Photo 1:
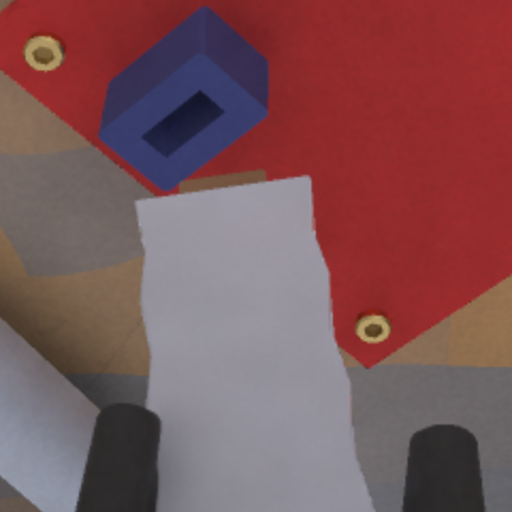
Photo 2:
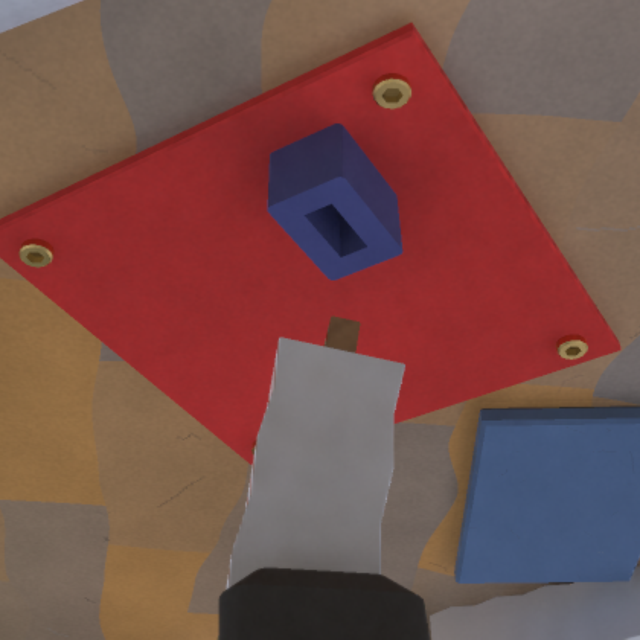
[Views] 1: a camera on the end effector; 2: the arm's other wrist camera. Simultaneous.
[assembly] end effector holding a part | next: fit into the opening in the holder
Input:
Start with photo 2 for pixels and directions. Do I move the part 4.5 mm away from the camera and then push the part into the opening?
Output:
Not yet. That move goes the wrong way. Tilt the part's tail end 10 deg right and 5 deg toward the camera, pivoting on its tip. Turn it 38 deg counterclockwise, as seen from its tail end. Move the part 4.5 mm toward the camera. Then slide it straight in.
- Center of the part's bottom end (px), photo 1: [223, 186]
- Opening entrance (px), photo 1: [182, 124]
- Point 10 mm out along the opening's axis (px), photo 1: [176, 190]
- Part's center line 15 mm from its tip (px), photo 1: [240, 325]
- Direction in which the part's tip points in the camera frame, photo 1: [-0.12, -0.59, 0.80]
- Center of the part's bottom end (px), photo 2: [340, 337]
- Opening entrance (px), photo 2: [336, 231]
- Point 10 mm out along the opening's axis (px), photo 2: [339, 303]
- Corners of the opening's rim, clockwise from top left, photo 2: [304, 215], [331, 203], [367, 246], [340, 257]
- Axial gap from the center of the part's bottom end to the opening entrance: 10.9 mm
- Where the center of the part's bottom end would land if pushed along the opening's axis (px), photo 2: [337, 258]
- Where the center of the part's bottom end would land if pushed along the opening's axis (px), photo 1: [227, 114]
